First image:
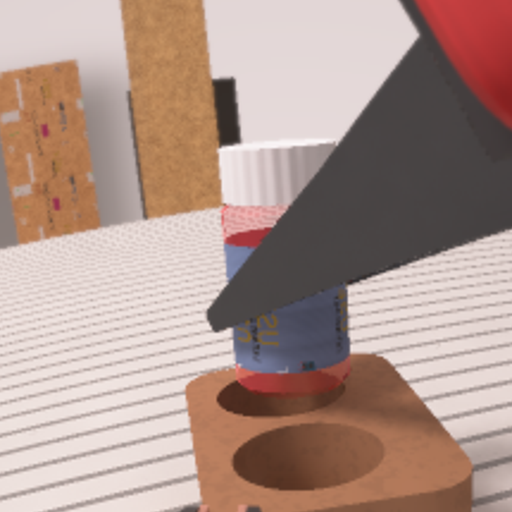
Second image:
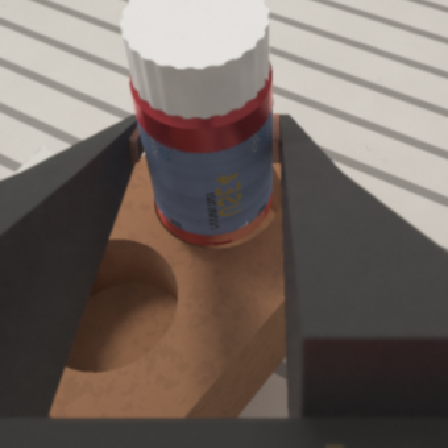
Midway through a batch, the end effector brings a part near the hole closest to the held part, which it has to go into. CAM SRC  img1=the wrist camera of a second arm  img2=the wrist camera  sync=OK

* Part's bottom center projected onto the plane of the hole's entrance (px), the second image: [216, 209]
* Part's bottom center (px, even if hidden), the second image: [214, 200]
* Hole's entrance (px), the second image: [217, 192]

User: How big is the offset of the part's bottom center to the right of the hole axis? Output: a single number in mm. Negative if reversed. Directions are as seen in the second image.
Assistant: -0.9

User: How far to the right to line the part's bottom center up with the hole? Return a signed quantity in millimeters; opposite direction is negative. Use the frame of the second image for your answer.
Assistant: 0.9
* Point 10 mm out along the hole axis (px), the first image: [276, 352]

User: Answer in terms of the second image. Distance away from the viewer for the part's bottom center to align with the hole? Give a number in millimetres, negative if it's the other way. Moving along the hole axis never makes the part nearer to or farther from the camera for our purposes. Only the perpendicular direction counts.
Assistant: 4.8

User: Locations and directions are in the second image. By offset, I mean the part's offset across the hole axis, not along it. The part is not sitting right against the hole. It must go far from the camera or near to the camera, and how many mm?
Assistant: Far from the camera, by 4.8 mm.
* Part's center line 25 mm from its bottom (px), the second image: [207, 131]

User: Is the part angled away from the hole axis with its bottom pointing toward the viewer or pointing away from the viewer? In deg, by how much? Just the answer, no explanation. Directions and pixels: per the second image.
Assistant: Away, 0.3 degrees

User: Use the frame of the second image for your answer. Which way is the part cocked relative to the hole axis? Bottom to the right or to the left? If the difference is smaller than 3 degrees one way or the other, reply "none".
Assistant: none
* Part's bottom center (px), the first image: [294, 380]
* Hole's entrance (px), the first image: [280, 391]
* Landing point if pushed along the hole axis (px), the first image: [295, 395]
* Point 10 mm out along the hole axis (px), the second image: [214, 167]
